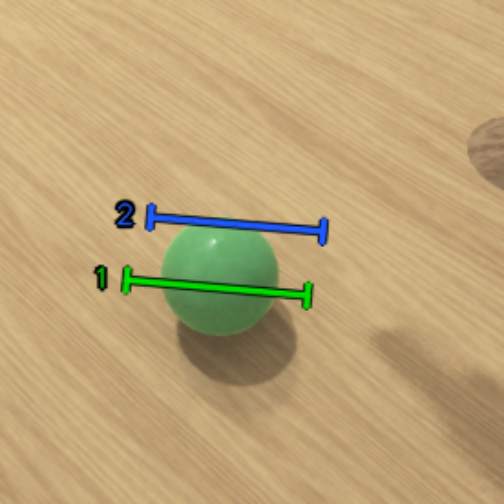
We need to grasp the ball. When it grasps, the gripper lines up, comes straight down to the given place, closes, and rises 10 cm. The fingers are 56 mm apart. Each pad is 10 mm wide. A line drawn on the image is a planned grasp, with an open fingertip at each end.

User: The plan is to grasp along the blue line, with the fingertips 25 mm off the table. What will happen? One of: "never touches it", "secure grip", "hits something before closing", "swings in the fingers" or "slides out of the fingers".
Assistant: slides out of the fingers
